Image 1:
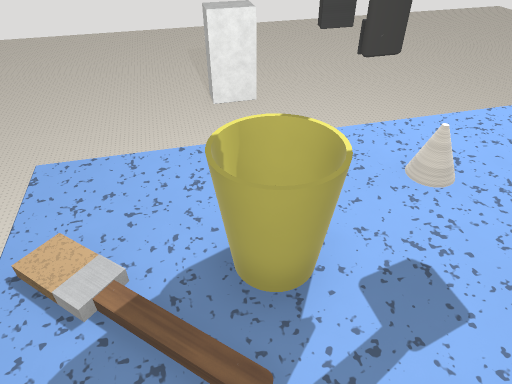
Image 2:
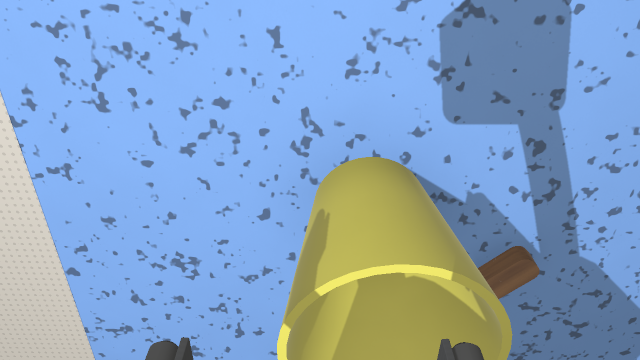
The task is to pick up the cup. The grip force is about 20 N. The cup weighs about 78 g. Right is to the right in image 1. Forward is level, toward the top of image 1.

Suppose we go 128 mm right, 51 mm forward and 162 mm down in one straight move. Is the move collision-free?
No
